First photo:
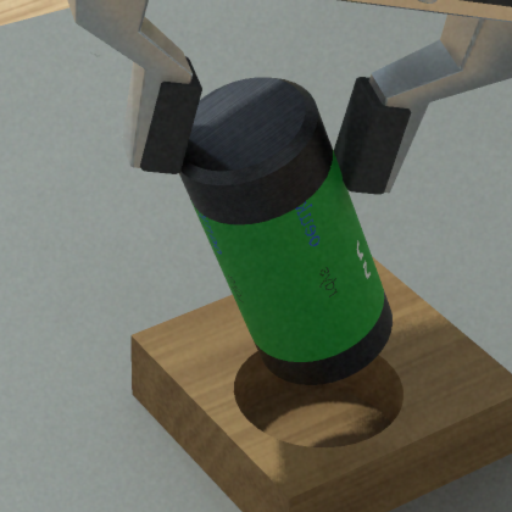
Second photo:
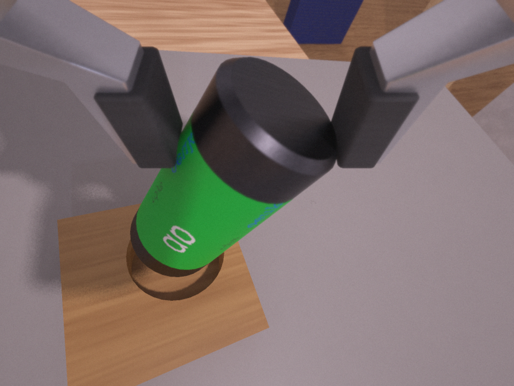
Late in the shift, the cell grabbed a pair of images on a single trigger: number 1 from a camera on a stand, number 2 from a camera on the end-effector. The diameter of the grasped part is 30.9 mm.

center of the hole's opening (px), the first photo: (318, 390)
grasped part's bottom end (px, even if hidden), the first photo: (327, 337)
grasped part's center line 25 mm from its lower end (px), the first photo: (297, 262)
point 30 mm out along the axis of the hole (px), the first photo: (324, 286)
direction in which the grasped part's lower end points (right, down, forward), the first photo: [0.34, 0.66, 0.67]
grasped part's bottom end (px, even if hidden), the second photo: (174, 236)
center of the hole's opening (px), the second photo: (177, 251)
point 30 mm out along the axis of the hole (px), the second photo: (178, 219)
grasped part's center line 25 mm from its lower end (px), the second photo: (202, 203)
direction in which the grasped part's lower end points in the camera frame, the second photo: [-0.55, 0.50, 0.67]
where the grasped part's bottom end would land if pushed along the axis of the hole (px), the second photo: (174, 250)
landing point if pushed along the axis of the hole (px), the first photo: (324, 389)
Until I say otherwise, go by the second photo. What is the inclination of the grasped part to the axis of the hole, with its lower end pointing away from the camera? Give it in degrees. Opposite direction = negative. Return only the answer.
-1
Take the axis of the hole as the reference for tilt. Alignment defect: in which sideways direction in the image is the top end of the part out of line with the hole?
Right
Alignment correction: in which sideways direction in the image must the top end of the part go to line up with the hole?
Left
